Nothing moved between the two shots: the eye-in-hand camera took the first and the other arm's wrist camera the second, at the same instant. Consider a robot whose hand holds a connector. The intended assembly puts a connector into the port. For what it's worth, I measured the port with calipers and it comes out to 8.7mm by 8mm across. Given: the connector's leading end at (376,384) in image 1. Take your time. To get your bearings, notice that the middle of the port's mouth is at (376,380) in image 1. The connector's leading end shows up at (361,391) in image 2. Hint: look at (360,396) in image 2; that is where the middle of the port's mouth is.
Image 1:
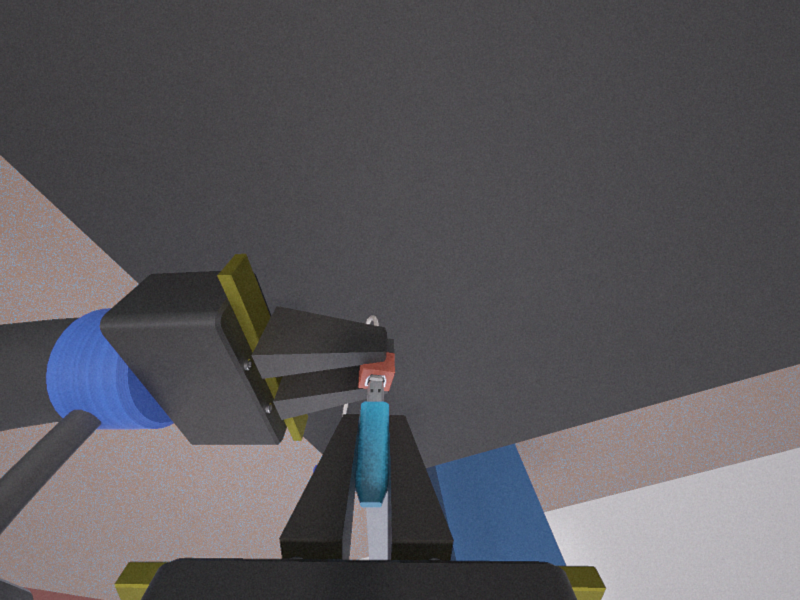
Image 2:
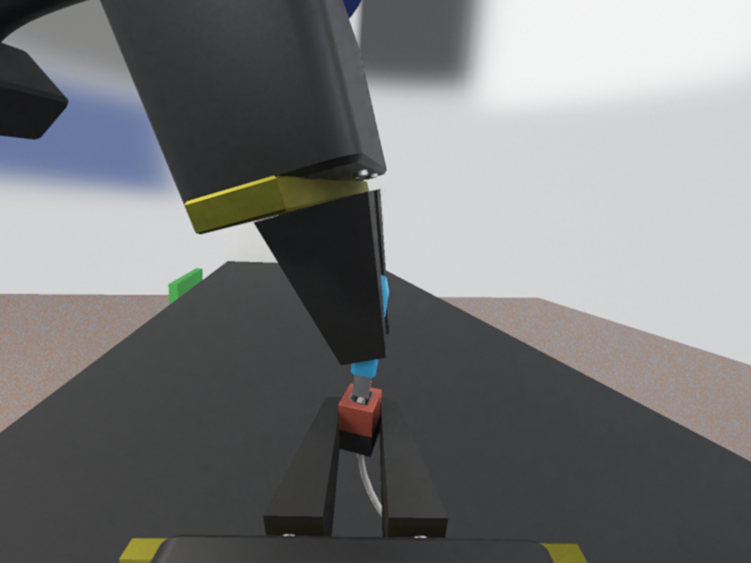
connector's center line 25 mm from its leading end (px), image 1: (373,433)
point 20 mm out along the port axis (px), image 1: (375,415)
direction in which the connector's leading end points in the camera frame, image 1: [0.00, -0.69, 0.72]
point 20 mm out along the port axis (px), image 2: (362,356)
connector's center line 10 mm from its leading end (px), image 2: (363,372)
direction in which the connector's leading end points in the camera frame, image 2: [-0.13, 0.94, 0.32]
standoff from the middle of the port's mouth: 2.4 mm
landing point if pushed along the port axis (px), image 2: (360,396)
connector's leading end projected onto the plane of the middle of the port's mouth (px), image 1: (376,380)

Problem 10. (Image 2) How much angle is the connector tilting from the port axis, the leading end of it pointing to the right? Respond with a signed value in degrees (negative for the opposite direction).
-5

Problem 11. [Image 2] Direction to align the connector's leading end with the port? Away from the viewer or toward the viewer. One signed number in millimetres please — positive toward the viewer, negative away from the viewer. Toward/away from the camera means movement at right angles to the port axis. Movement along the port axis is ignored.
0.0
